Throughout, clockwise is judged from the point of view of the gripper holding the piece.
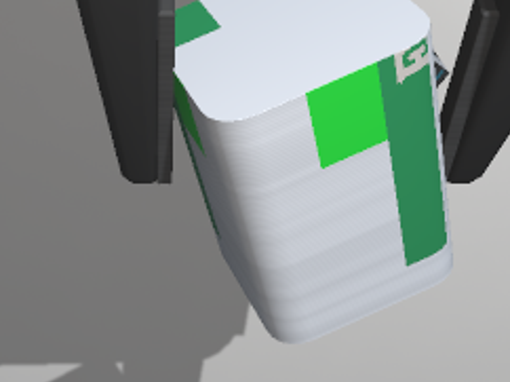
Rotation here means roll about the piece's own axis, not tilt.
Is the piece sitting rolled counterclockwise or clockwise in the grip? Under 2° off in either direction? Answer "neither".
Counterclockwise
